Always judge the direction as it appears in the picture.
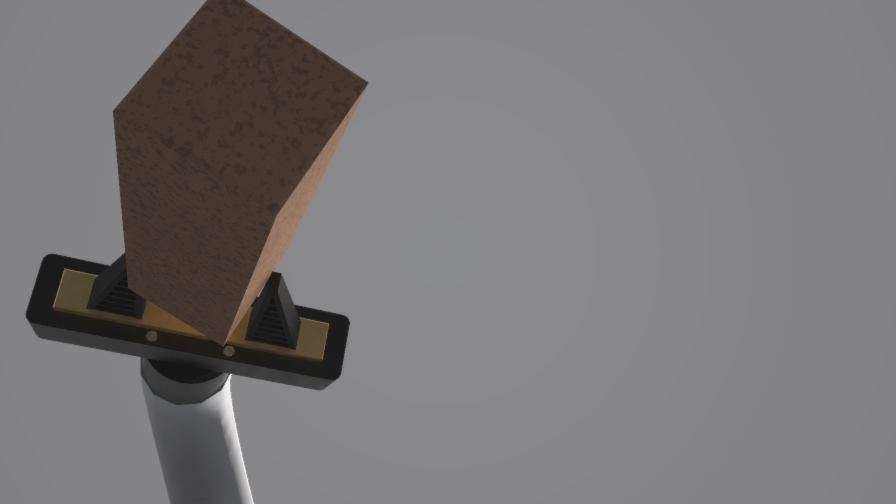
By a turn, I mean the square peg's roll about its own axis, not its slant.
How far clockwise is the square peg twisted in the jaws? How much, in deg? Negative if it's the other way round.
20.9
